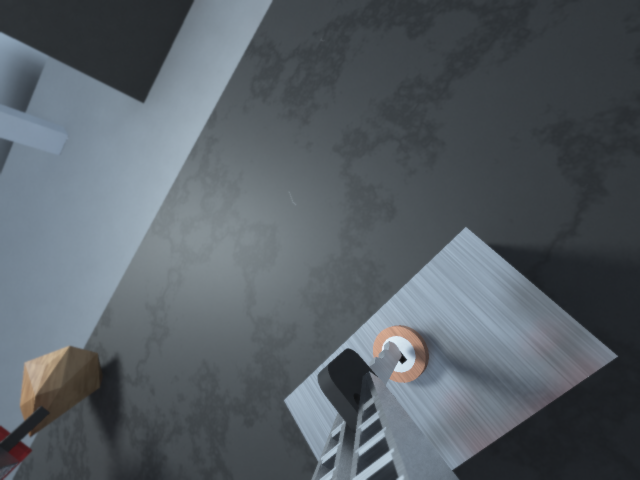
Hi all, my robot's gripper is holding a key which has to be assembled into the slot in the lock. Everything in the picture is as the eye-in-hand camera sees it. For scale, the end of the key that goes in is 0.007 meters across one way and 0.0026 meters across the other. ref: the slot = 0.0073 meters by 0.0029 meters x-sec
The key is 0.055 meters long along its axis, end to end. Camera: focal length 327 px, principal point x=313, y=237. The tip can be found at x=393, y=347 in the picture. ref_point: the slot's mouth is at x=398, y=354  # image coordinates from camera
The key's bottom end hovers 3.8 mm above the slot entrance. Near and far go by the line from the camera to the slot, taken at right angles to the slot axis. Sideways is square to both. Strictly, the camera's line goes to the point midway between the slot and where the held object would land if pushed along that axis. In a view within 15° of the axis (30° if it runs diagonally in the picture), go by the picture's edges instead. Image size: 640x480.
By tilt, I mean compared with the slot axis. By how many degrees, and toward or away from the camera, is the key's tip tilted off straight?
5 degrees, away from the camera.

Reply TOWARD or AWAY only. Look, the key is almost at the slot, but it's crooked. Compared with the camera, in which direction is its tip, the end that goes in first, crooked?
AWAY

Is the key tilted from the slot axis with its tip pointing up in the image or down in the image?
up

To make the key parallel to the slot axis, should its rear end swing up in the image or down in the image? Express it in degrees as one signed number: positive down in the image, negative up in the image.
-10
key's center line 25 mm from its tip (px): x=379, y=369
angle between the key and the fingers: 30°
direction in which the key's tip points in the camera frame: [0.40, 0.04, 0.92]
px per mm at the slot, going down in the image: 2.9
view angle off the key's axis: 18°
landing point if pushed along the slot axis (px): x=397, y=346
